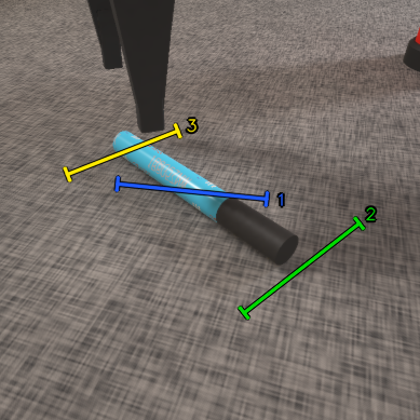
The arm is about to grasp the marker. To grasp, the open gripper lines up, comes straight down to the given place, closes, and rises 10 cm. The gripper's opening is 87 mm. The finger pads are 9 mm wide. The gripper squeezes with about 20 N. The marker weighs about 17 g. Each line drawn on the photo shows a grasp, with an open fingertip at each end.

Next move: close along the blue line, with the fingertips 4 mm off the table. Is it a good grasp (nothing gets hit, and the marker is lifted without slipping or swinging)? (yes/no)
yes
